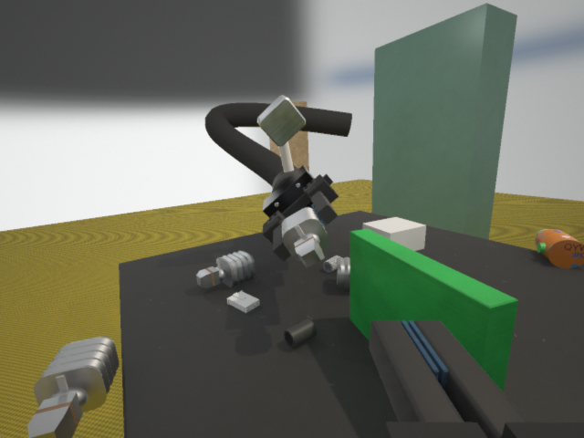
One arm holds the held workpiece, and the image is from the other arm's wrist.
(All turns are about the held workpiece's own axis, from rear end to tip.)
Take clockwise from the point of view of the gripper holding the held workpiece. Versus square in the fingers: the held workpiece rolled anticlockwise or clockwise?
Anticlockwise

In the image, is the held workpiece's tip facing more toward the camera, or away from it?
Toward
